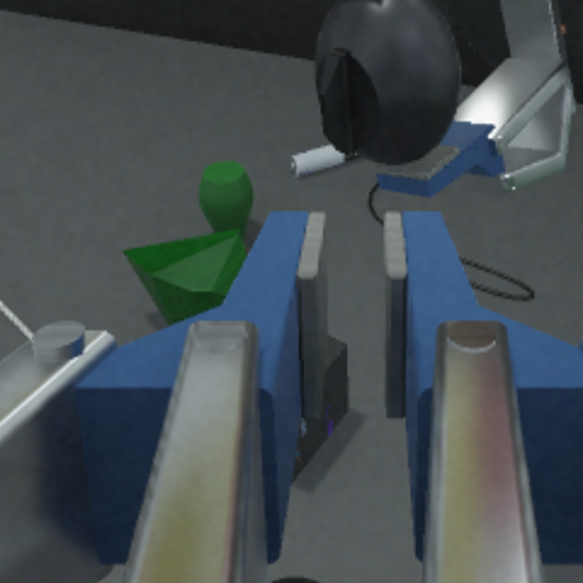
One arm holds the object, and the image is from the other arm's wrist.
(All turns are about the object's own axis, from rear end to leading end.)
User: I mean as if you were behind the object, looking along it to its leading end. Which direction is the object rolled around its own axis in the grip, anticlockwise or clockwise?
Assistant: anticlockwise
